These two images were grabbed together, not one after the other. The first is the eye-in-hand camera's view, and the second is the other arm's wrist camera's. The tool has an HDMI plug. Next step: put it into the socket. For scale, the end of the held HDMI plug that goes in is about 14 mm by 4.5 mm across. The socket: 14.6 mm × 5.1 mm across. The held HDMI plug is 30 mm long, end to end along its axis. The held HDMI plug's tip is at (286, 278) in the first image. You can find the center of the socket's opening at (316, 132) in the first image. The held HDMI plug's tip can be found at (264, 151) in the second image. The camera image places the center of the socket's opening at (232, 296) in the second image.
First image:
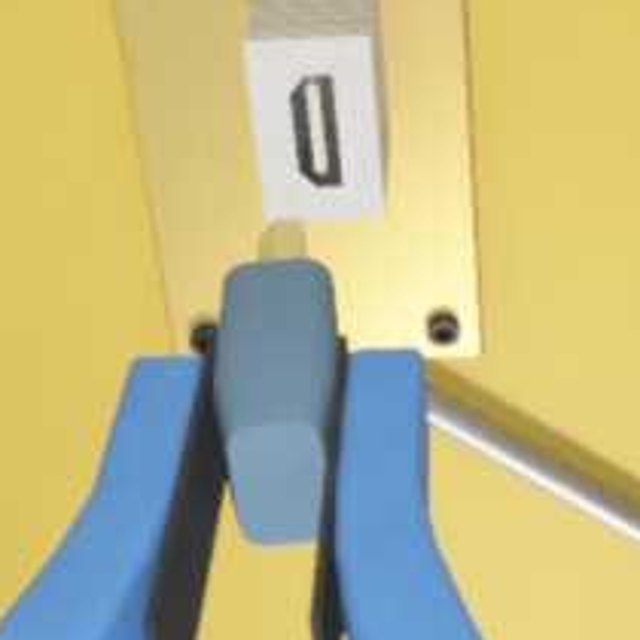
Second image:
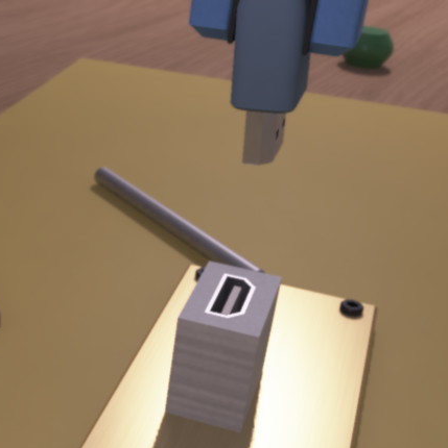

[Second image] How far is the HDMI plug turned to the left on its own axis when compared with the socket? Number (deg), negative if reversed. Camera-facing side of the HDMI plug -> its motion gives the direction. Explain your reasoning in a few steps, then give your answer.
Across its tip, its midline runs from (250, 150) to (278, 153)
Matched to the socket, that would run from (250, 150) to (278, 153)
So it's rolled about 0°
=> 0
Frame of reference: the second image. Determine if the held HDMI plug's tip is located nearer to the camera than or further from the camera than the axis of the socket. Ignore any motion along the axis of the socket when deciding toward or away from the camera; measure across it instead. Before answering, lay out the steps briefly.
The second image: tip at (264, 151), socket at (232, 296)
The first image: tip at (286, 278), socket at (316, 132)
Let g be the gap along the axis, d the offset away from the second image's camera, and s the offset to the right in the second image
s ≈ 1.1 mm
In the second image it looks 24.5 mm out along the axis: 0.88 g + 0.48 d = 24.5
In the first image it looks 14.6 mm out along the axis: 0.49 g + 0.82 d + 0.31 s = 14.6
Solving: g = 27.2 mm, d = 1.1 mm
=> Further
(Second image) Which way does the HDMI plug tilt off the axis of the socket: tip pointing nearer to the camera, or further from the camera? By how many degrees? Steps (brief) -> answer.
If it were straight, the HDMI plug would be seen about 71° from end-on
It's seen about 71° from end-on
Its tail end leans 71 - 71 = 0°
=> 0 deg
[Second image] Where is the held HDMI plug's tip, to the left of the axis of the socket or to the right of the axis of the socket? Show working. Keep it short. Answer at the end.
Tip at (264, 151), socket at (232, 296)
Gap along the axis ≈ 27.2 mm
Pushed straight in, it lands at (239, 294)
Its miss has a component of 6.4 px to the right
Scale that way ≈ 5.69 px/mm
Offset = 6.4 / 5.69 = 1.1 mm
=> Right
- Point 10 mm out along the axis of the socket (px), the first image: (308, 177)
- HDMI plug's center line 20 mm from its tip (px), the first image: (282, 406)
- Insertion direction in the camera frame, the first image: [0.00, -0.51, 0.86]
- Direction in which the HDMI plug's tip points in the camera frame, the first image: [-0.08, -0.50, 0.86]
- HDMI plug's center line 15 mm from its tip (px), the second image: (272, 61)
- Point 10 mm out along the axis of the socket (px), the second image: (240, 246)
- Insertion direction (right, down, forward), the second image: [-0.05, 0.87, 0.48]
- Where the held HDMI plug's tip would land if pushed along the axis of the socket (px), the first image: (308, 143)
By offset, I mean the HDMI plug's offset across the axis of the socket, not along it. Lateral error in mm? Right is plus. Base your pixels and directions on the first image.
-0.6 mm
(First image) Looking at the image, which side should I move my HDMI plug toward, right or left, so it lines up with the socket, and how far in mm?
Right, 0.6 mm
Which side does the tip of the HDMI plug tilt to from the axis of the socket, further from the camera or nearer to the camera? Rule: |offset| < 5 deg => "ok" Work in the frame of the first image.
ok
